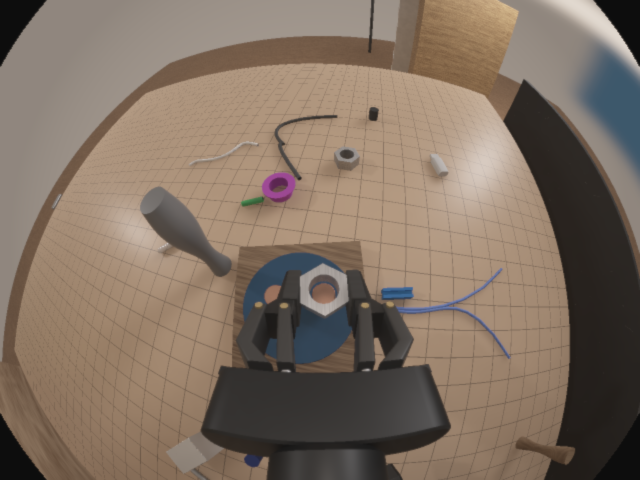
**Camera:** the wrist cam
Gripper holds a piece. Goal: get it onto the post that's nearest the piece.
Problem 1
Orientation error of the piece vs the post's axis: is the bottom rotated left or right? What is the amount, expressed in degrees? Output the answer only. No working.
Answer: left, 2.4 degrees

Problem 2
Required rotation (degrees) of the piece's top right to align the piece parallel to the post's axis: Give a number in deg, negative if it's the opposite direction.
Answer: -2.4

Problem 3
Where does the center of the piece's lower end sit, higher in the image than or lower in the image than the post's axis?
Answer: lower

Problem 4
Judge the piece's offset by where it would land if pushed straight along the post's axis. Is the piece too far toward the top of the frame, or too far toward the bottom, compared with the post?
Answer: Too far toward the bottom

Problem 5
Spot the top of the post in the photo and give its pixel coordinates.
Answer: (323, 294)

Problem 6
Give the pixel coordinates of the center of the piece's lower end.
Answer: (323, 294)

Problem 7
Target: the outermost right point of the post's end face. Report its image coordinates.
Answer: (334, 294)

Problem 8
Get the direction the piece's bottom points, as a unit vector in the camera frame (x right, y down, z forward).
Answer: [0.00, 0.45, 0.89]

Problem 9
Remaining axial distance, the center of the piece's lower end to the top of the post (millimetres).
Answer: Hard to tell from nearly end-on: probably 2 to 22 mm. A look from the side would help.

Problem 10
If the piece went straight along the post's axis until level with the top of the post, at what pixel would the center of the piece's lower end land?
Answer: (324, 299)

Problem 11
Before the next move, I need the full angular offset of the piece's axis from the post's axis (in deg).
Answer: 2.4 degrees
